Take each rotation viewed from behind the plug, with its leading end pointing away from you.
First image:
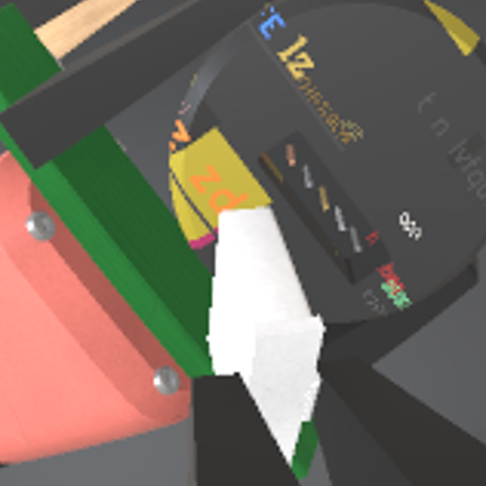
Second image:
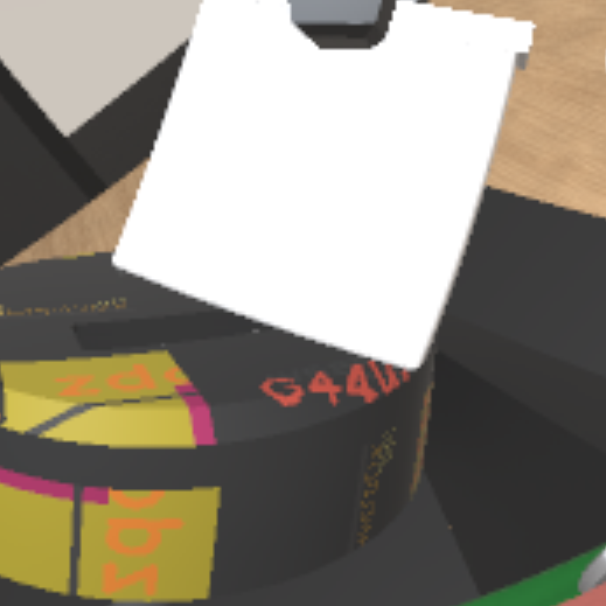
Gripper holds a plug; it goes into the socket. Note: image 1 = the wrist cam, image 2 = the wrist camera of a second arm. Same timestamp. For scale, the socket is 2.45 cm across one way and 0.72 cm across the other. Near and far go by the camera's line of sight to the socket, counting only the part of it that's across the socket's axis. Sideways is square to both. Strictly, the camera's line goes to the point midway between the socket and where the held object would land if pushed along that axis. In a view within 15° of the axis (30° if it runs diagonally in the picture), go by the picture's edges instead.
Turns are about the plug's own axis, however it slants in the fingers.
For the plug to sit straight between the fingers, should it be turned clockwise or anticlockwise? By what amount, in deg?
0.0 deg
